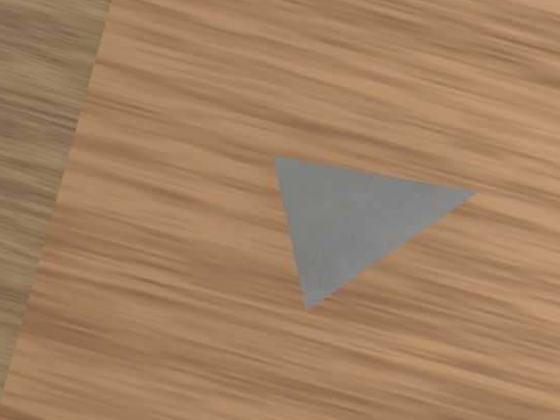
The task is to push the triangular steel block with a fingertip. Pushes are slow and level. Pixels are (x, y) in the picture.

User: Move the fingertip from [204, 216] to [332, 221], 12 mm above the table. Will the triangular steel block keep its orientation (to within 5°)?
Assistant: Yes.
